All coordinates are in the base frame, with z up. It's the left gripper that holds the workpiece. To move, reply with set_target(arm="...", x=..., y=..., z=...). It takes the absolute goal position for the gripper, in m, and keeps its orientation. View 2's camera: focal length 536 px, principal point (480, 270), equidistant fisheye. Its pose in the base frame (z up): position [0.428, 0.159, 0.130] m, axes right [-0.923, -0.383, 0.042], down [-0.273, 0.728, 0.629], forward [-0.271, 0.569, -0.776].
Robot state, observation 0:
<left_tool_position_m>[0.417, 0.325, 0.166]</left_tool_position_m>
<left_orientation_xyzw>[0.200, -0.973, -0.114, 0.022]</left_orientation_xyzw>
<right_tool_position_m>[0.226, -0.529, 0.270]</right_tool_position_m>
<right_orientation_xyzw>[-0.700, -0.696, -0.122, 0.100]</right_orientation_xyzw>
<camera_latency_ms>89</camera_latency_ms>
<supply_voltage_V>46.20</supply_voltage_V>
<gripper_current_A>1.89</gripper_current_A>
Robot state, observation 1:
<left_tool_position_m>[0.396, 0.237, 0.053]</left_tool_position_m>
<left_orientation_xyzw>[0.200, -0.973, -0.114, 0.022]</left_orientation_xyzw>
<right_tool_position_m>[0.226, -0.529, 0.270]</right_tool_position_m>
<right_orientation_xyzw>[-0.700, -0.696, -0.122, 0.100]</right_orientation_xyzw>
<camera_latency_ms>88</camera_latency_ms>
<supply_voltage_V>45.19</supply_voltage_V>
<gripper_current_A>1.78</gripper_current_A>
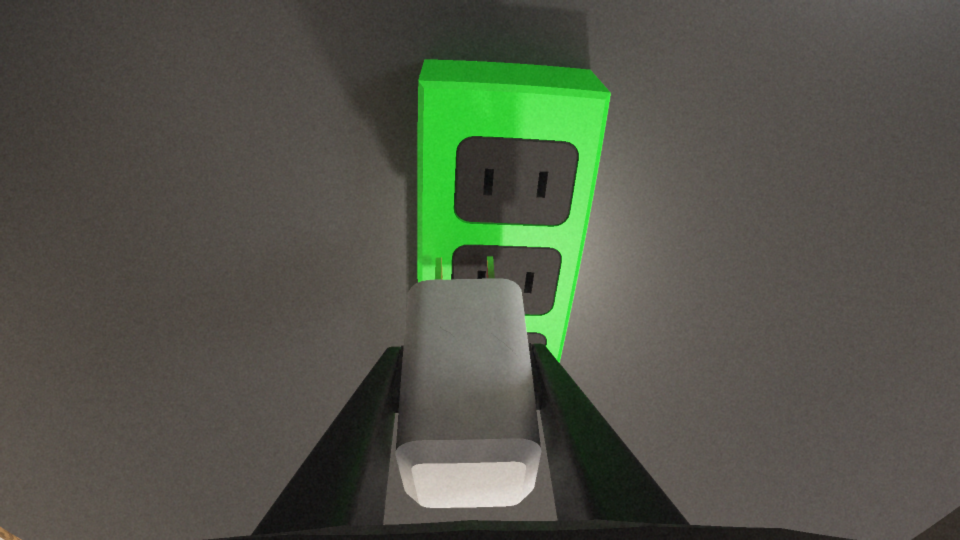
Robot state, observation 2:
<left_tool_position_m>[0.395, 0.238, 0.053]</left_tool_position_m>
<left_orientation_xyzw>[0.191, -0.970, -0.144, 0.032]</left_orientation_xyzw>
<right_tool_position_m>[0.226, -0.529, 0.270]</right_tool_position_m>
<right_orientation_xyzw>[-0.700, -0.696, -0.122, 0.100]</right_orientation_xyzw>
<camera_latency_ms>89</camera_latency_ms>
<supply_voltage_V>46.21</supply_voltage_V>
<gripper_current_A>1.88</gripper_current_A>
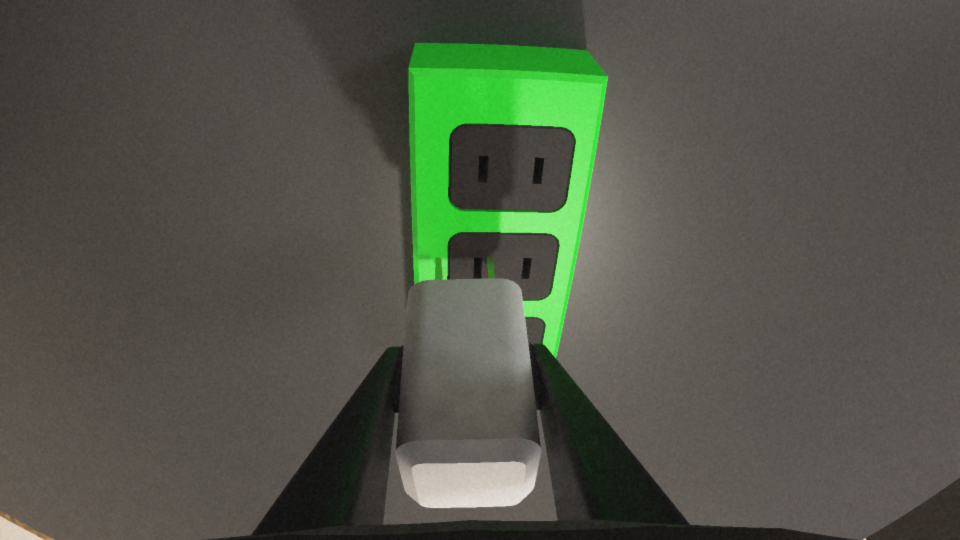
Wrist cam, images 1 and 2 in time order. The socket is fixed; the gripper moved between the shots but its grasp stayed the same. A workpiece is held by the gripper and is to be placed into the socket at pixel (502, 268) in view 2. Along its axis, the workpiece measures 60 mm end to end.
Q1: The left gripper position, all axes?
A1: [0.395, 0.238, 0.053]

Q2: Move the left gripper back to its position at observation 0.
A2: set_target(arm="left", x=0.417, y=0.325, z=0.166)

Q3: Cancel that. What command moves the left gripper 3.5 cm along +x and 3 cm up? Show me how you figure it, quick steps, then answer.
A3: Now at [0.395, 0.238, 0.053]
Move by [0.035, 0.000, 0.030]
x: 0.395 + 0.035 = 0.430
y: 0.238 + 0.000 = 0.238
z: 0.053 + 0.030 = 0.083
Answer: set_target(arm="left", x=0.430, y=0.238, z=0.083)
